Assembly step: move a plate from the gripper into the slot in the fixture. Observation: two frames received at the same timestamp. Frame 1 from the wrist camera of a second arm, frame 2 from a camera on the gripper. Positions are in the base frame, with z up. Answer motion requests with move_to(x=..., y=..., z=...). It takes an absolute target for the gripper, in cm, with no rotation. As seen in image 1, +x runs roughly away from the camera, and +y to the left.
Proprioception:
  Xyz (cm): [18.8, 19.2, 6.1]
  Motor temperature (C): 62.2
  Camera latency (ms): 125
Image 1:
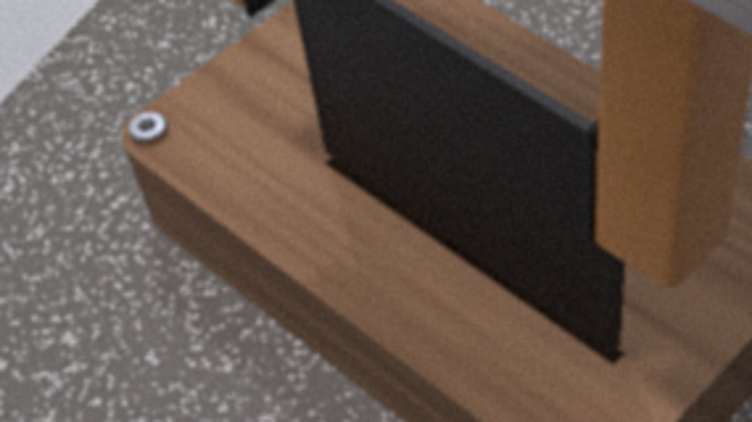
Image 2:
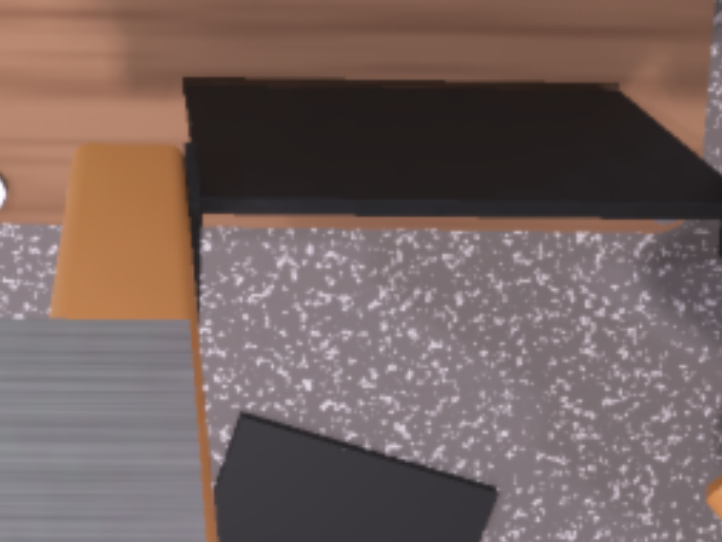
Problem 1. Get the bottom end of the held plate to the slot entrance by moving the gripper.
move_to(x=18.8, y=19.2, z=5.9)
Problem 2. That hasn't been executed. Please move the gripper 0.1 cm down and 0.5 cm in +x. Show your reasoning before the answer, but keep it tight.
Now at [18.8, 19.2, 6.1]
Move by [0.5, 0.0, -0.1]
x: 18.8 + 0.5 = 19.3
y: 19.2 + 0.0 = 19.2
z: 6.1 - 0.1 = 6.0
Final answer: move_to(x=19.3, y=19.2, z=6.0)
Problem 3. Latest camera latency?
125 ms
